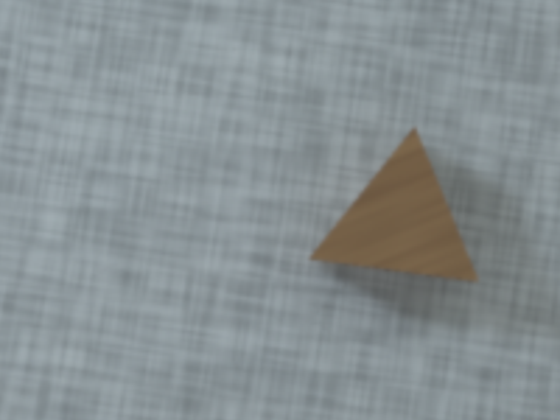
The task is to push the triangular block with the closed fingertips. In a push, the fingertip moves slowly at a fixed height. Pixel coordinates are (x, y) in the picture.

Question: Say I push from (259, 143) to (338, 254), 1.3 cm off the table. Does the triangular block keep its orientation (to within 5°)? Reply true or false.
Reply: false
